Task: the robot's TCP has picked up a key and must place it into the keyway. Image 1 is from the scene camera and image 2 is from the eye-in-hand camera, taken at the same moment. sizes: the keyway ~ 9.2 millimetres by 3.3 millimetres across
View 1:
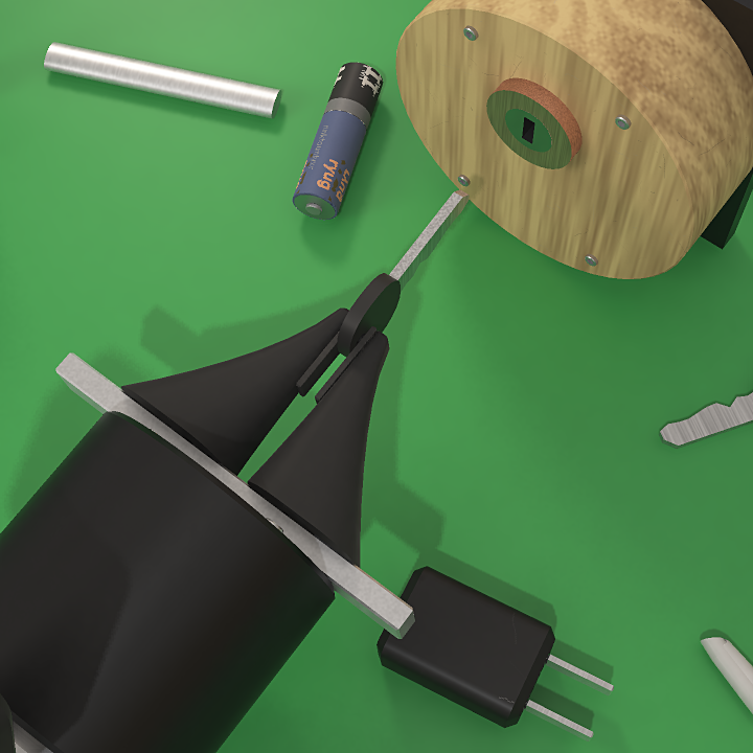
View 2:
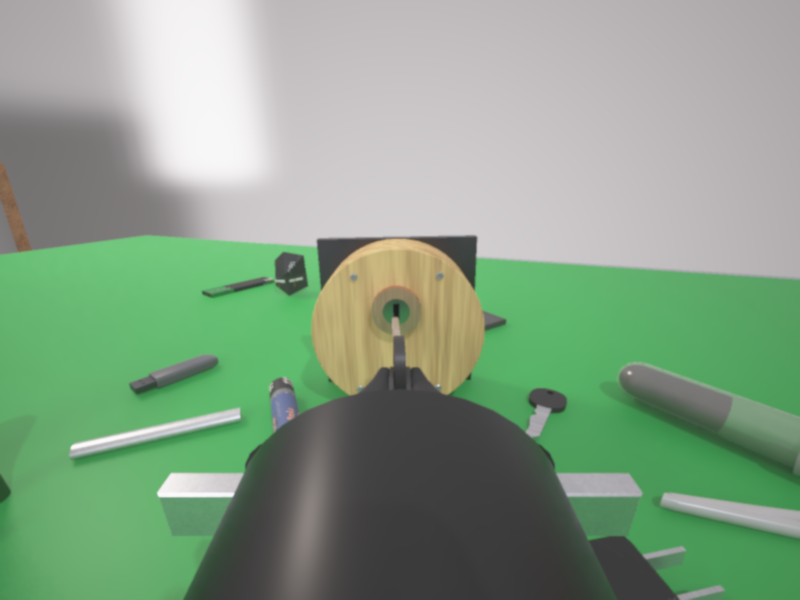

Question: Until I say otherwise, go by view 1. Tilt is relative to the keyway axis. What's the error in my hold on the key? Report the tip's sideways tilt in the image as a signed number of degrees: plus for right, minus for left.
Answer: -3°

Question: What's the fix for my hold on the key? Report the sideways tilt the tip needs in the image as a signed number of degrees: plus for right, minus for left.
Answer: 3°

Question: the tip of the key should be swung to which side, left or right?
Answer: right

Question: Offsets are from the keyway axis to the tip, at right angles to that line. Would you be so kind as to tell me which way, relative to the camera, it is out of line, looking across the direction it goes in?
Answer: Toward the camera

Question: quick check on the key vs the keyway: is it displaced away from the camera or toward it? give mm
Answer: toward the camera, 3.7 mm
